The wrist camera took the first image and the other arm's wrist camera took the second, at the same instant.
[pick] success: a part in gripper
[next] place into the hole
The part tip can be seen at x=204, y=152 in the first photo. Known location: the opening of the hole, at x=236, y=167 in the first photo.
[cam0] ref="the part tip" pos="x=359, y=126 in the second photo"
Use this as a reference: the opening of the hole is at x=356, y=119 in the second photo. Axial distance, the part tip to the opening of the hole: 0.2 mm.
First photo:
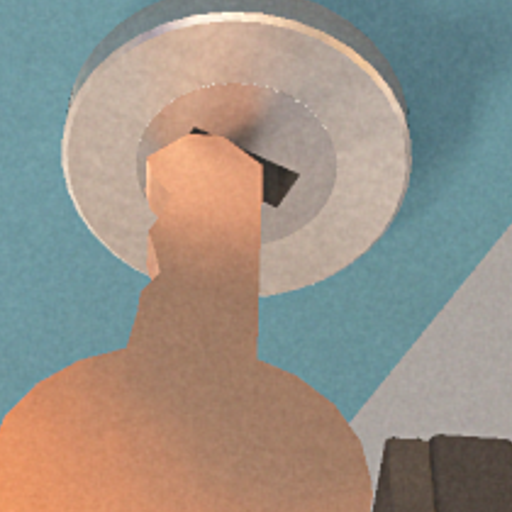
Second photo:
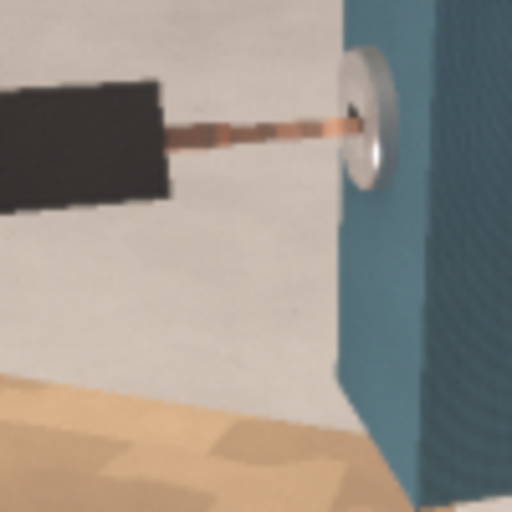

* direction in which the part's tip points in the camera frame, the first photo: [0.03, -0.61, 0.79]
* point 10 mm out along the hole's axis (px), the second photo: x=296, y=123
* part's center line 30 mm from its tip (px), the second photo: x=175, y=139
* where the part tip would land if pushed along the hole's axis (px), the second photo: x=360, y=126
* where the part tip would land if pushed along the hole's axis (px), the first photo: x=205, y=150

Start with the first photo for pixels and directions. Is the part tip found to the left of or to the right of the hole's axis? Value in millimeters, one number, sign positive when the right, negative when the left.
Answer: -2

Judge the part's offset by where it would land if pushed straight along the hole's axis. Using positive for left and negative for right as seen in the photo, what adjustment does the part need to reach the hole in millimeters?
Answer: -2 mm

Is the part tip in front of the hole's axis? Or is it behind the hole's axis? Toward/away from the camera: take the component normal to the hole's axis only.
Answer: in front

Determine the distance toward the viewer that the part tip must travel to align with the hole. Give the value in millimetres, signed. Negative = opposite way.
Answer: -1

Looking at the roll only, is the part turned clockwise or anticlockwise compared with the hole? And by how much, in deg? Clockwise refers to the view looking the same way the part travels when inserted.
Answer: anticlockwise, 23.9°

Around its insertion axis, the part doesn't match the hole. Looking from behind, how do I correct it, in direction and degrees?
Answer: Clockwise by 23.9°

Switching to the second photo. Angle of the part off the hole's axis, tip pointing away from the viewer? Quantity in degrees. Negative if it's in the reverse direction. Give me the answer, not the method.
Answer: 0.1

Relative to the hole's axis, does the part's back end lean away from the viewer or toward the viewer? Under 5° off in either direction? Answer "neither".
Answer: neither
